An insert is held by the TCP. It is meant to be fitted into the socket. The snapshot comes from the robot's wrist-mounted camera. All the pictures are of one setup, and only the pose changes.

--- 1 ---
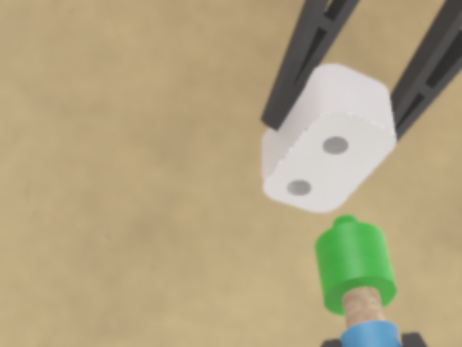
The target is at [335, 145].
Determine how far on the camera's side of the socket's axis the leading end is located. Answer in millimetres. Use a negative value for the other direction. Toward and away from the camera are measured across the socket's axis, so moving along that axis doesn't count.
-3
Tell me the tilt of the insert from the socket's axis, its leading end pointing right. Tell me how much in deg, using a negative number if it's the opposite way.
-5
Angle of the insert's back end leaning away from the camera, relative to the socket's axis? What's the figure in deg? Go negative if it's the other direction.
0

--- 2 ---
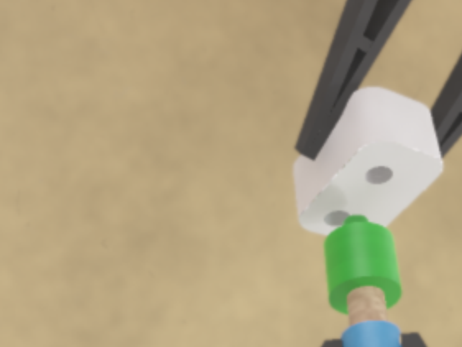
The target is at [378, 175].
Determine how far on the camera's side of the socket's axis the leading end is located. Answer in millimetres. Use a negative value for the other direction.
-9
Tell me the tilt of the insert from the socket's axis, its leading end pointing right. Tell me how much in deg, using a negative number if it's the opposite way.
1
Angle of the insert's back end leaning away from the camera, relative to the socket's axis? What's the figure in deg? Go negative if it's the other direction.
-3

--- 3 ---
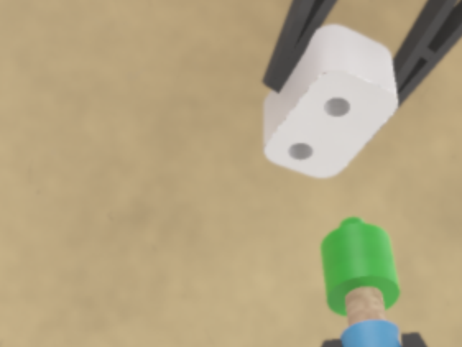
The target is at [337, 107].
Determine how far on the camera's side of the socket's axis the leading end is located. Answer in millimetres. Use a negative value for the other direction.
-10
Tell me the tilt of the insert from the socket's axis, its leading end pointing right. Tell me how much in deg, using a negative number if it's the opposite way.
-3
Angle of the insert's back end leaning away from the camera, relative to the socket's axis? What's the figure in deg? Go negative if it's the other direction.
-2

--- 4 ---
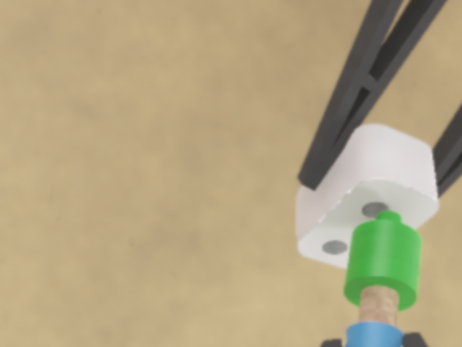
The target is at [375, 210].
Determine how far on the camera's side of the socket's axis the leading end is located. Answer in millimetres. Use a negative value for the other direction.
0
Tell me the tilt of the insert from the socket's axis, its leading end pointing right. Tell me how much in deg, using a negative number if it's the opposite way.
9
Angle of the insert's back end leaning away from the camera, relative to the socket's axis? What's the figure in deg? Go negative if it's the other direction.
0
